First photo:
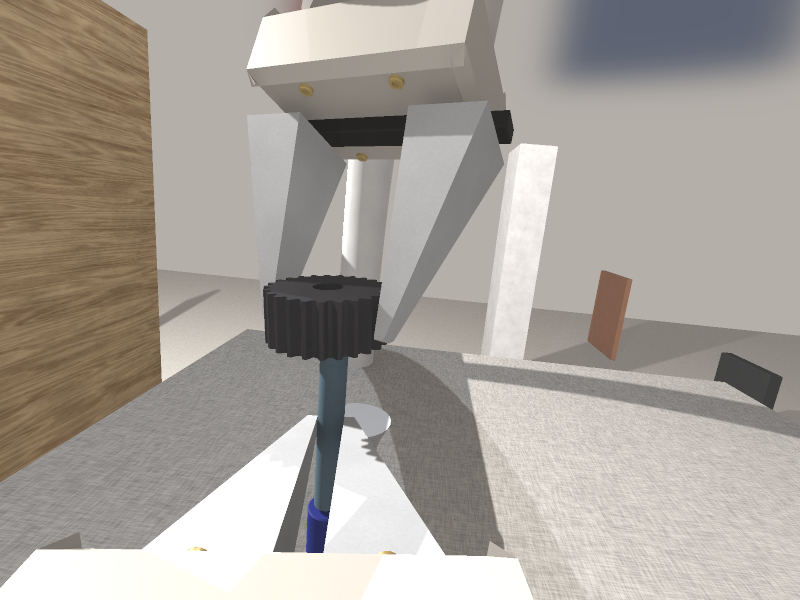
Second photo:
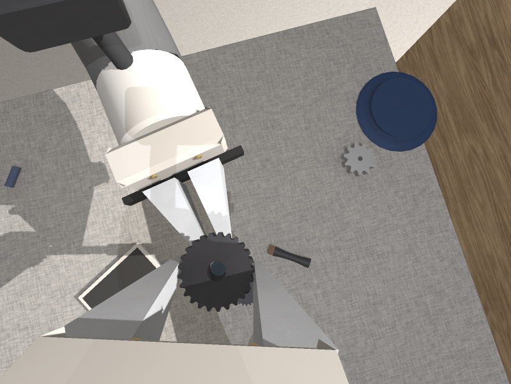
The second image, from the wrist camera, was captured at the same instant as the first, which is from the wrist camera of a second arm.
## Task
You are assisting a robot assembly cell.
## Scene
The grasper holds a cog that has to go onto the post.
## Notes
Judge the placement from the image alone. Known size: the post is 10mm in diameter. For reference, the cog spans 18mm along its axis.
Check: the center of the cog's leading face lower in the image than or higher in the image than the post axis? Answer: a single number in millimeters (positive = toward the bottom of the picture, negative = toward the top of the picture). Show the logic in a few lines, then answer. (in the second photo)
Leading end at (218, 266), post at (217, 269)
Gap along the axis ≈ 4.2 mm
Pushed straight on, it lands at (219, 265)
Its miss has a component of 3.8 px toward the top of the picture
Scale that way ≈ 1.65 px/mm
Offset = 3.8 / 1.65 = 2.3 mm
Answer: -2.3
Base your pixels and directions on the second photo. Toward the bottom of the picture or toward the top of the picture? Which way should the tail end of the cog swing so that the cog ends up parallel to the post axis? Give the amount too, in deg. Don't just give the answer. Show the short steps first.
Leading end at (218, 266)
10 mm back along its center line: (217, 269)
If it were straight, that would be at (216, 269)
The difference has a component of 0.0 px toward the bottom of the picture
At about 1.8 px/mm, that's 0.0 / 1.8 = 0.0 mm
Its tail end leans asin(0.0 / 10) = 0° that way
Answer: 0 deg
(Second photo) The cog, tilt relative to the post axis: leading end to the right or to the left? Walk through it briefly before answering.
Leading end at (218, 266)
10 mm back along its center line: (217, 269)
If it were straight, that would be at (216, 269)
The difference has a component of 1.0 px to the right
At about 1.74 px/mm, that's 1.0 / 1.74 = 0.6 mm
Its tail end leans asin(0.6 / 10) = 3° that way, so its leading end points to the left
Answer: Left
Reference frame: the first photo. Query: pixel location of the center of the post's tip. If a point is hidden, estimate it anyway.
(334, 346)
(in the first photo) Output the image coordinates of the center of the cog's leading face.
(328, 337)
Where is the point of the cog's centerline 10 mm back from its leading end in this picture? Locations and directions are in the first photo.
(328, 309)
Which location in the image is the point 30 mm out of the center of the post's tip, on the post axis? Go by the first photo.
(339, 263)
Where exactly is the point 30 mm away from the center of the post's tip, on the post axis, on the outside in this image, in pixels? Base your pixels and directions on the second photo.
(209, 278)
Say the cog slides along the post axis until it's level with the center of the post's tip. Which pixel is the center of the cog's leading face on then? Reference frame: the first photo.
(328, 348)
